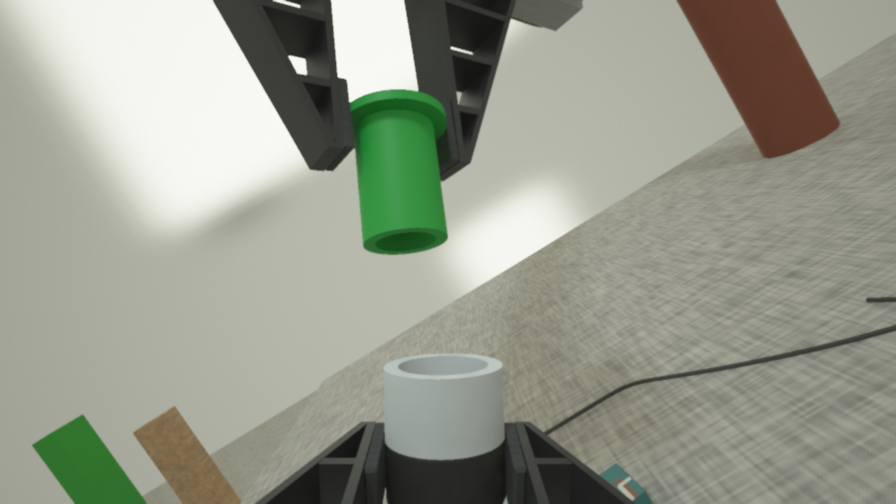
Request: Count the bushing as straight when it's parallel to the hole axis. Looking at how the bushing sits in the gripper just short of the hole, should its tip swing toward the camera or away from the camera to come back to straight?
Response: Its tip should swing 15° away from the camera.
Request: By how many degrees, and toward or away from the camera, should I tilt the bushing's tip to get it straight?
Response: 15 degrees, away from the camera.
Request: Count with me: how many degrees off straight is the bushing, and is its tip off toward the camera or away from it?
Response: 15 degrees, toward the camera.
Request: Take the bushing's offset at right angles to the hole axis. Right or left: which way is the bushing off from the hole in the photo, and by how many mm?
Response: Left, 6 mm
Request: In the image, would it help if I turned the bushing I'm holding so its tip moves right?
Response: No
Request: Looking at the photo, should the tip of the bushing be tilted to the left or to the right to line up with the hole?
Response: To the left.
